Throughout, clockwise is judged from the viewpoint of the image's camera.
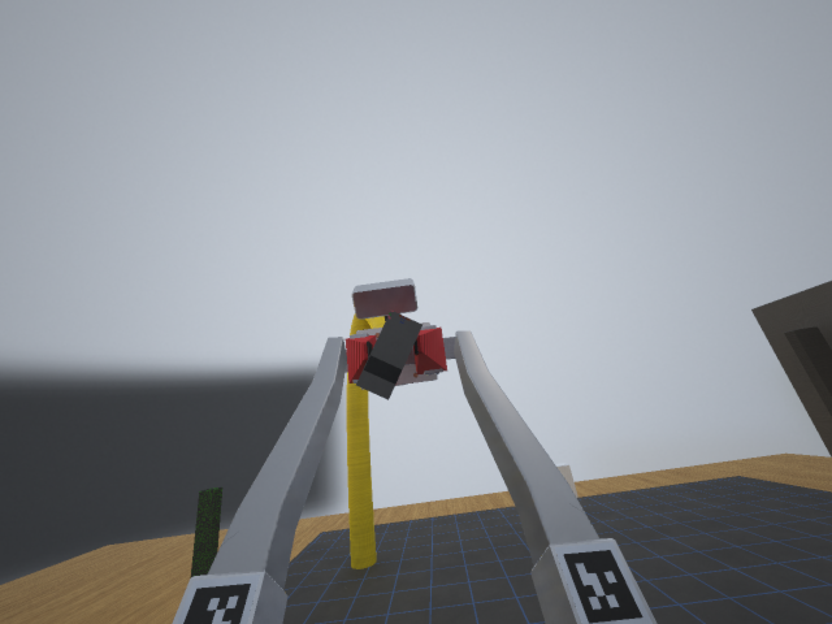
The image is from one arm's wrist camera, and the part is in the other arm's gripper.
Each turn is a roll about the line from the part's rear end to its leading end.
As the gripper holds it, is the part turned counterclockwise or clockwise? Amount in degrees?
31 deg clockwise

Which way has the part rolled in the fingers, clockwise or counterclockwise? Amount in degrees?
31 deg clockwise
